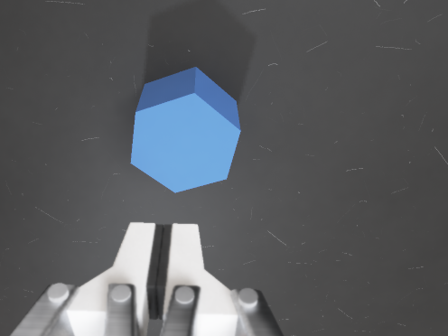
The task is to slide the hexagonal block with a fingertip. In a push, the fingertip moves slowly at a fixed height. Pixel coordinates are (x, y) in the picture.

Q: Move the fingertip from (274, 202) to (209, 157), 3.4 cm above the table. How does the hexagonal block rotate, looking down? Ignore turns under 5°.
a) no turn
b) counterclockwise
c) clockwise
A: a
